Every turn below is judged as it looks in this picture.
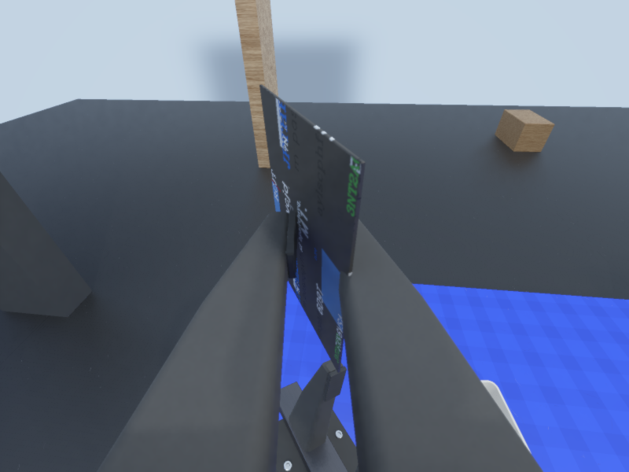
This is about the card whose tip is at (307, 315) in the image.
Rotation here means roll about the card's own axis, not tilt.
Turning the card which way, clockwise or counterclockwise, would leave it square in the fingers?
Clockwise
